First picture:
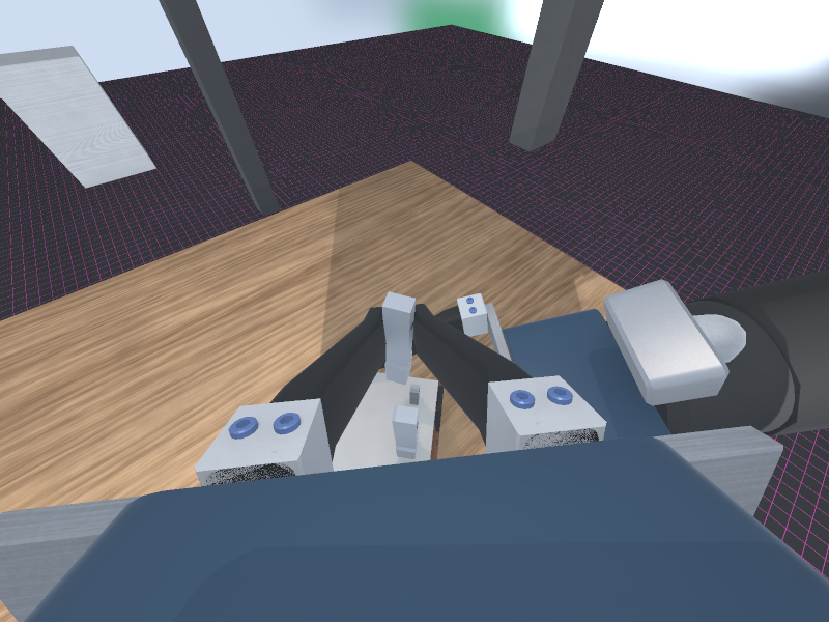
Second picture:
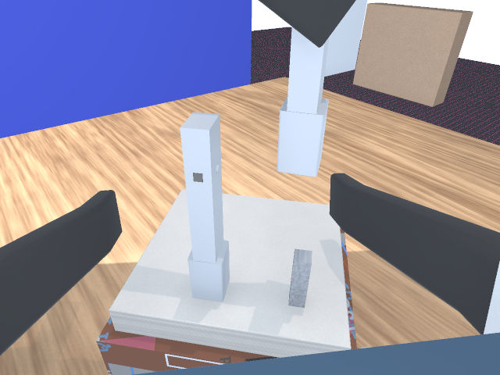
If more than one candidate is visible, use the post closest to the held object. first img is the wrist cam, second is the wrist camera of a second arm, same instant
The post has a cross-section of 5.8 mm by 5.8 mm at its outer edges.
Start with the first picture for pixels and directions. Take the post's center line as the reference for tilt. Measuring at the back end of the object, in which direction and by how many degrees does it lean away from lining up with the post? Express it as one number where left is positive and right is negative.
-2°

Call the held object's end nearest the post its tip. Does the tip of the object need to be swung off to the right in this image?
Yes.

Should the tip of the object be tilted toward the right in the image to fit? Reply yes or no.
yes

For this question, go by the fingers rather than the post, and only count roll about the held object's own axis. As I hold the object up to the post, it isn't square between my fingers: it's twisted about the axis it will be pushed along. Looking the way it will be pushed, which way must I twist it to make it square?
Counterclockwise

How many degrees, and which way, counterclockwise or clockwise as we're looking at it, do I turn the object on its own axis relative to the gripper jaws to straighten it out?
21 degrees counterclockwise

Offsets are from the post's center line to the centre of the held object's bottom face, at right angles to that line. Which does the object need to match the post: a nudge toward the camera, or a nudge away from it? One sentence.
It needs a nudge away from the camera.

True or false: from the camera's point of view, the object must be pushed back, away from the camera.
True

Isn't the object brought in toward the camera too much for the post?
Yes

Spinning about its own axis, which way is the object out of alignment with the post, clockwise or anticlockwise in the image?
It's out clockwise.

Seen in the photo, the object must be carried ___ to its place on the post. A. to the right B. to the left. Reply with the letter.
A

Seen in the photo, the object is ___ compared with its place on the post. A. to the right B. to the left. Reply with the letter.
B

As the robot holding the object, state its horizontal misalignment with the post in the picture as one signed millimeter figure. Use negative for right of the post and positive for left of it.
+9 mm
